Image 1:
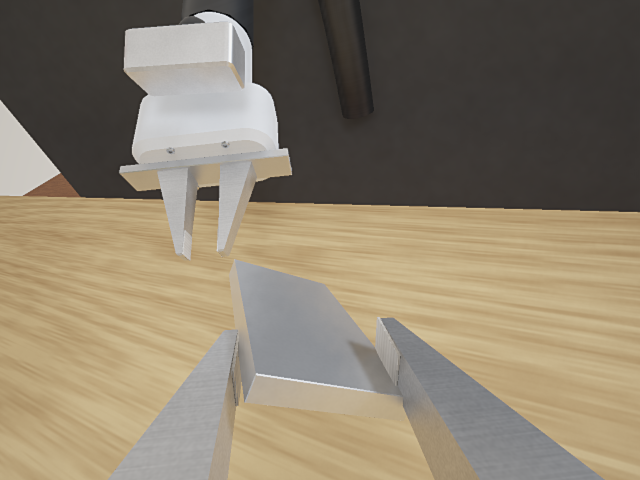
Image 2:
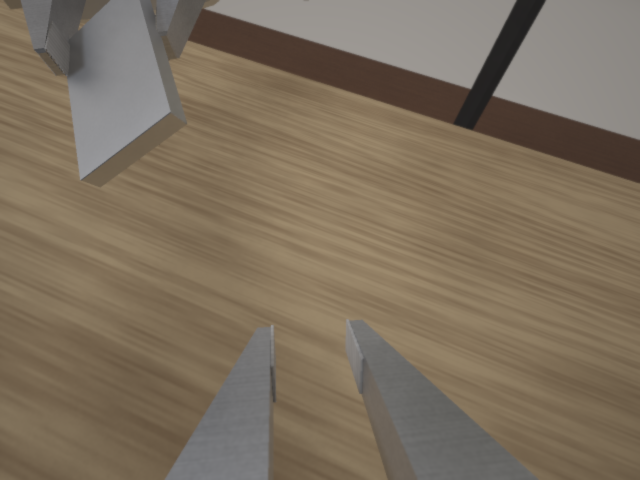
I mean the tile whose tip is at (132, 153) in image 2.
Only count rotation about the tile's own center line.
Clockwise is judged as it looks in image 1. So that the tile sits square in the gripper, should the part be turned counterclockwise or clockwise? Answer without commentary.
Counterclockwise
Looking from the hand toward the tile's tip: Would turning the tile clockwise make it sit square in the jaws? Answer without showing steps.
No
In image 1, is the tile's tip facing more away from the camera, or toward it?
Away
